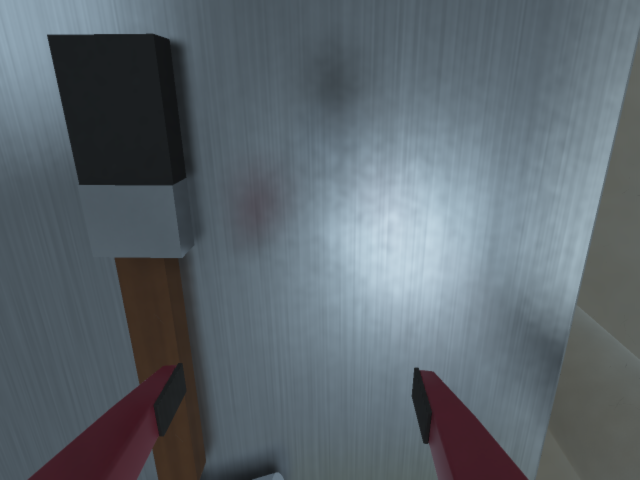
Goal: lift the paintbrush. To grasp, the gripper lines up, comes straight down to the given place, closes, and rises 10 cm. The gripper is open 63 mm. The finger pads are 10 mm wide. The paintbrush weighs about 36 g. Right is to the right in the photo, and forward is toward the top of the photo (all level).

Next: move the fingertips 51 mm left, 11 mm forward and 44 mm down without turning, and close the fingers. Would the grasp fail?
No

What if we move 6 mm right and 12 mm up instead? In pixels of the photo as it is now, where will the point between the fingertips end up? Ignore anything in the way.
(315, 412)

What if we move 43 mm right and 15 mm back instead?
(448, 425)
